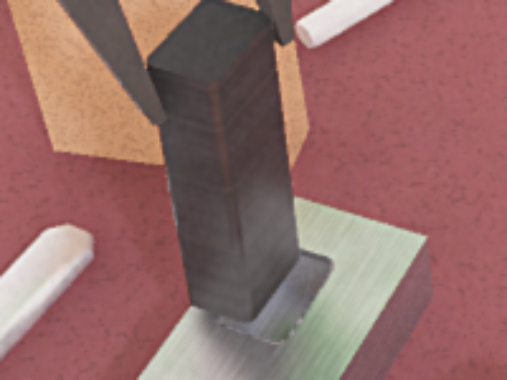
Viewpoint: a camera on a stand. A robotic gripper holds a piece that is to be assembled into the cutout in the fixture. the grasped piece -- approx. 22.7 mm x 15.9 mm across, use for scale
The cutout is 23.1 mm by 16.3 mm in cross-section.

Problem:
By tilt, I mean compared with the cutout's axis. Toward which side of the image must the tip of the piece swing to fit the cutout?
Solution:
Right

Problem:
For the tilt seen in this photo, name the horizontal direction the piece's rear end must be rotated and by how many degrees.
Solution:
Left, 2°

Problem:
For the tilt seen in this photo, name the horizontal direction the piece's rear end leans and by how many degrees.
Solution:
Right, 2°

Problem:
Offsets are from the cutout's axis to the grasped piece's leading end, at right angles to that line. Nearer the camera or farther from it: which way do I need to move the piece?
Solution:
Nearer the camera.

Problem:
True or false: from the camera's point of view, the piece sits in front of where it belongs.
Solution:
False

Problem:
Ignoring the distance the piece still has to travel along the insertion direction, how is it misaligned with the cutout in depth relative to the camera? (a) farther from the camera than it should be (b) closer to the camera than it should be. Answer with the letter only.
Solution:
a

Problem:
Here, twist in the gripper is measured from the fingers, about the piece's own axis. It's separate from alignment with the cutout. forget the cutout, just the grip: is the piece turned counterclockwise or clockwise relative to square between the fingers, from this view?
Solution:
counterclockwise

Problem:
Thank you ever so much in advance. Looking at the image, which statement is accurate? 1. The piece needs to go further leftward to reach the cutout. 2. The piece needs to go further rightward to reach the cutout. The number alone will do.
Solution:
2

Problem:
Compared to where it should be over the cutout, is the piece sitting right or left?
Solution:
left

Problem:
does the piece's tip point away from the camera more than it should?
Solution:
no
